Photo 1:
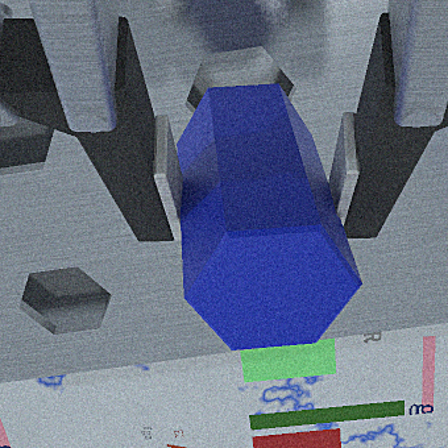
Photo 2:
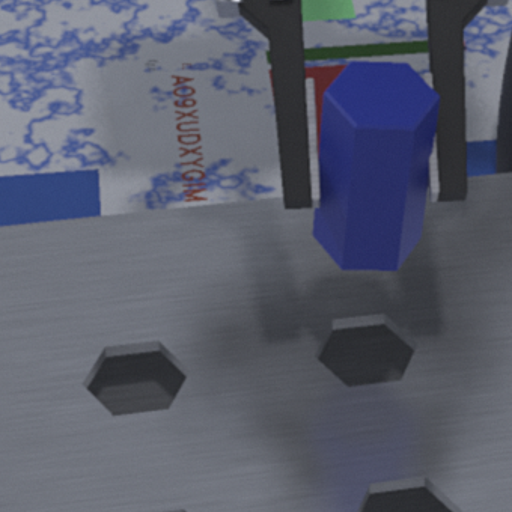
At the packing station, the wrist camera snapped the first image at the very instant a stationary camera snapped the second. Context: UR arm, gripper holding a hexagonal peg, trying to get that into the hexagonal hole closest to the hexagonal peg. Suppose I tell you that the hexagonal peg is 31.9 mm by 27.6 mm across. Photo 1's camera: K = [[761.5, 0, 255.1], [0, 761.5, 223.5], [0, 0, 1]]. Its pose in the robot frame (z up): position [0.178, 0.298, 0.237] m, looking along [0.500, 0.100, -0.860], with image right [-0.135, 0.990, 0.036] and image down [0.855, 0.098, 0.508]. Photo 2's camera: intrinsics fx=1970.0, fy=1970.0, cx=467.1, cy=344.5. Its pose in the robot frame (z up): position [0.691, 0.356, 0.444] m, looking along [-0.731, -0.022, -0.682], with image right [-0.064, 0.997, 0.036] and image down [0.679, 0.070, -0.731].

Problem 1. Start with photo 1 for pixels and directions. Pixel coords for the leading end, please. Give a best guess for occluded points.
(244,137)

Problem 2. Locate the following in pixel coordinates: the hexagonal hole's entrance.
(240,96)

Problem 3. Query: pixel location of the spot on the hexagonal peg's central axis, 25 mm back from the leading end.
(255,196)

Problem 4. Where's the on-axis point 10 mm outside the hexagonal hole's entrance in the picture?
(241,112)

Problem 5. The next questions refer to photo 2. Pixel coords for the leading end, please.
(366,238)

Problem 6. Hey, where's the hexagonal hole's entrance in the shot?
(366,349)

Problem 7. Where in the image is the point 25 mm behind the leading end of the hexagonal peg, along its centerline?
(373,176)

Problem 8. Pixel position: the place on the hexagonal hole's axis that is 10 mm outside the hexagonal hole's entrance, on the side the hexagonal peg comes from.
(366,327)

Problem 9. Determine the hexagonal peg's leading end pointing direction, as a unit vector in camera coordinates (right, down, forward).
[-0.11, 0.67, 0.74]

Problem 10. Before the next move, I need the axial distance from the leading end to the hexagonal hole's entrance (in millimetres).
39.4

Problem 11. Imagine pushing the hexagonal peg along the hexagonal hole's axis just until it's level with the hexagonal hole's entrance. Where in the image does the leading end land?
(364,329)

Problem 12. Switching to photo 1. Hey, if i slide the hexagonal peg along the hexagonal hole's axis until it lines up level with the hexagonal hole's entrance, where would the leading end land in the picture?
(239,69)

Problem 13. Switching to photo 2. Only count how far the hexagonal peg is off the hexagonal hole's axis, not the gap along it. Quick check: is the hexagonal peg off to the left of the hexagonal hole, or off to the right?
It's off to the left.

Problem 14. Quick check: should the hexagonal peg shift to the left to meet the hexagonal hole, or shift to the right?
It should shift to the right.

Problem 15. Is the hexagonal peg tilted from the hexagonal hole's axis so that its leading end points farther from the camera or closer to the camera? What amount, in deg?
1° farther

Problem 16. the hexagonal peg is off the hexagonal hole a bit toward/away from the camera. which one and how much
away, 8.2 mm

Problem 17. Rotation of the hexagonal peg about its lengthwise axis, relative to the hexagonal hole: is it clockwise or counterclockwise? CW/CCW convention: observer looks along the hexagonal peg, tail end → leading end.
clockwise

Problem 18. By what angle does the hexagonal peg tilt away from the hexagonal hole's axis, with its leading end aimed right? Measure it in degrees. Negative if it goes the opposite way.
-3

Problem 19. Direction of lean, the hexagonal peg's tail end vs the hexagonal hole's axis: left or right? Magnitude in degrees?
3° right

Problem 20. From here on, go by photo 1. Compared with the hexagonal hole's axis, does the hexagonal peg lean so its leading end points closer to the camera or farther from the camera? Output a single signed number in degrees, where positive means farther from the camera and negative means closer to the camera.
-1
